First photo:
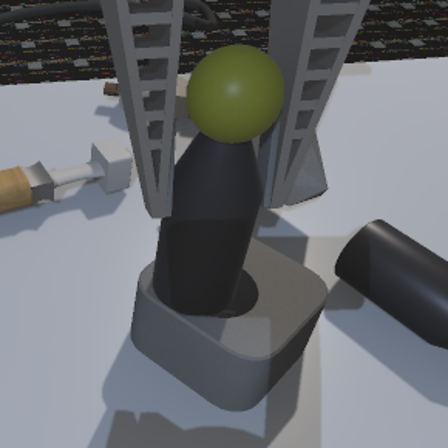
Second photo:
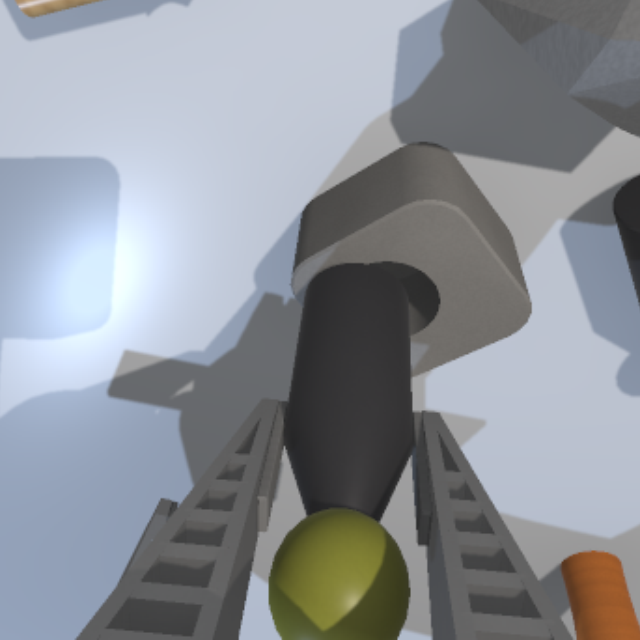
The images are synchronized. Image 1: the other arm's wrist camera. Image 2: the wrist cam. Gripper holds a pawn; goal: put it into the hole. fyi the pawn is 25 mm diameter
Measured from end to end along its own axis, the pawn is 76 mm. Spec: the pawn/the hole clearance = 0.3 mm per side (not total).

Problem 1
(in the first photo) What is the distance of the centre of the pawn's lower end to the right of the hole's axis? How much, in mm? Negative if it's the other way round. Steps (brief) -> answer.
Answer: Leading end at [193, 286], hole at [216, 286]
Gap along the axis ≈ 0.7 mm
Pushed straight in, it lands at [192, 287]
Its miss has a component of 22.3 px to the left
Scale that way ≈ 3.36 px/mm
Offset = 22.3 / 3.36 = 6.6 mm
Answer: -6.6

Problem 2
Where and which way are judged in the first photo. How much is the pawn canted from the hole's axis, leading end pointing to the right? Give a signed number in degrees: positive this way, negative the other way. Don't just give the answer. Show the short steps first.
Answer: Leading end at [193, 286]
50 mm back along its center line: [222, 147]
If it were straight, that would be at [226, 146]
The difference has a component of 3.1 px to the left
At about 4.08 px/mm, that's 3.1 / 4.08 = 0.8 mm
Its rear end leans asin(0.8 / 50) = 1° that way, so its leading end points to the right
Answer: +1

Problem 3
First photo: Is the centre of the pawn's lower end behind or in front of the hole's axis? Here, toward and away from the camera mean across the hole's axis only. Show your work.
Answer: The first photo: leading end at [193, 286], hole at [216, 286]
The second photo: leading end at [356, 301], hole at [386, 302]
Let g be the gap along the axis, d the offset away from the first photo's camera, and s the offset to the right in the first photo
s ≈ -6.6 mm
In the first photo it looks -1.7 mm out along the axis: 0.72 g + 0.69 d + 0.02 s = -1.7
In the second photo it looks -0.3 mm out along the axis: 0.69 g - 0.62 d + 0.38 s = -0.3
Solving: g = 0.6 mm, d = -2.9 mm
Answer: In front

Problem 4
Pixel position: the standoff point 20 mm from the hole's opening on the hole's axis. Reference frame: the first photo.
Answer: [229, 237]

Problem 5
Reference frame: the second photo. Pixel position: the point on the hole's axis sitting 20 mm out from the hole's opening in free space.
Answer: [387, 367]

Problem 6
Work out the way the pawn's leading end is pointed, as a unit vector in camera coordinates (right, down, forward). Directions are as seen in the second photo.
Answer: [0.08, -0.56, 0.82]

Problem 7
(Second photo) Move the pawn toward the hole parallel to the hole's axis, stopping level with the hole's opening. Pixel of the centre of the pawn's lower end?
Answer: [356, 299]
